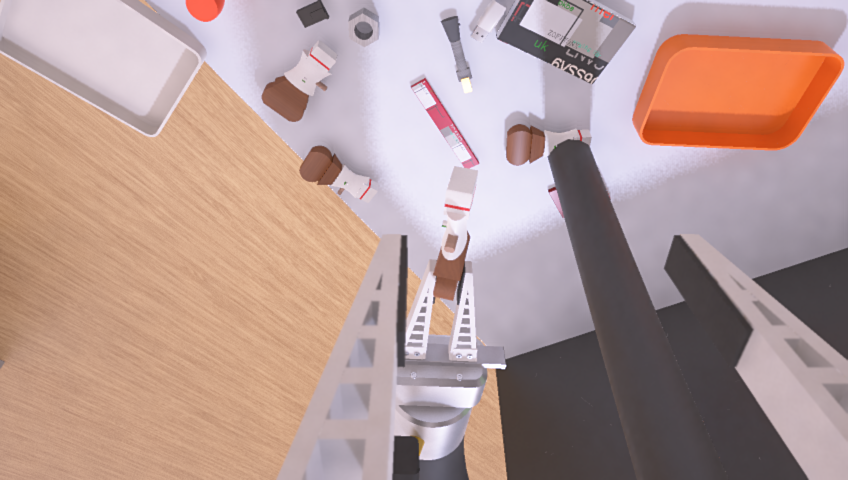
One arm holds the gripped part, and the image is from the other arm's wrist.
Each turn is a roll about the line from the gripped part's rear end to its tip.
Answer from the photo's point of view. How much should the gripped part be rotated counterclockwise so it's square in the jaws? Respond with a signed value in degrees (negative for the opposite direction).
13
